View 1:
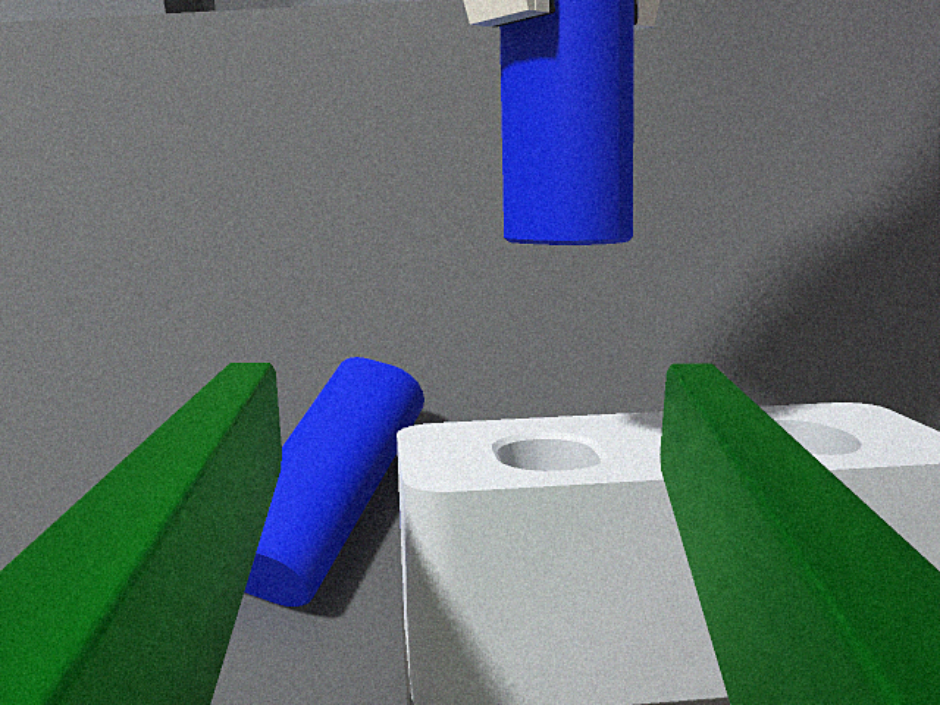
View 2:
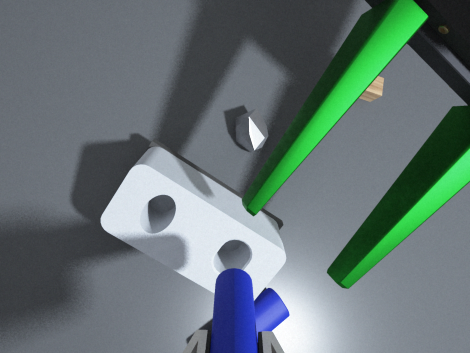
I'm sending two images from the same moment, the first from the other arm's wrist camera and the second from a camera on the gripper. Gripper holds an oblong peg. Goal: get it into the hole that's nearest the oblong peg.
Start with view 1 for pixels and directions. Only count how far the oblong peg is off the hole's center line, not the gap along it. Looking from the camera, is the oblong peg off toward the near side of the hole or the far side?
Near side
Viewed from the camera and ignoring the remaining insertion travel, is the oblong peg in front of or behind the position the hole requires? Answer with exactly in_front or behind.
in_front
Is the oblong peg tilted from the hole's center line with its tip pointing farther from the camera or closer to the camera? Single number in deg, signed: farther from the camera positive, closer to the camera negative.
0
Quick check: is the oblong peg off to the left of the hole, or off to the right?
It's off to the right.
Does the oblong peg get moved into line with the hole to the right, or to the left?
left
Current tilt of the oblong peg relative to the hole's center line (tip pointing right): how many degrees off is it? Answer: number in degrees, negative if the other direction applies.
0
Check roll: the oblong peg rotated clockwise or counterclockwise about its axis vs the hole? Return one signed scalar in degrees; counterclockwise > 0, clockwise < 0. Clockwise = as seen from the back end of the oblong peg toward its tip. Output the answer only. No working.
34
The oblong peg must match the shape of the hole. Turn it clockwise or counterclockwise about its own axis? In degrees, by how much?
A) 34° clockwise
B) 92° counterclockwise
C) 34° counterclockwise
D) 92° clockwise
A
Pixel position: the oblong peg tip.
[567, 241]
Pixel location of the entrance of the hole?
[548, 450]
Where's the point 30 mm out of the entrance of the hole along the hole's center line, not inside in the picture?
[545, 279]
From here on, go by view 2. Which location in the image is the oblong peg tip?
[233, 289]
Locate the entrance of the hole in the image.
[231, 258]
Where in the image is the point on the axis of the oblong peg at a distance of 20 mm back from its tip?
[233, 319]
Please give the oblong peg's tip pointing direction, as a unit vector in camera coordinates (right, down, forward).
[0.00, -0.32, 0.95]
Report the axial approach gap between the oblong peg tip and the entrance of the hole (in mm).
36.7
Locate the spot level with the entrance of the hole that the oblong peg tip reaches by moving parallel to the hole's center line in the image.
[233, 248]
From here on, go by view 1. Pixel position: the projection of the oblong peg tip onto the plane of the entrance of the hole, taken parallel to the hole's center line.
[569, 458]
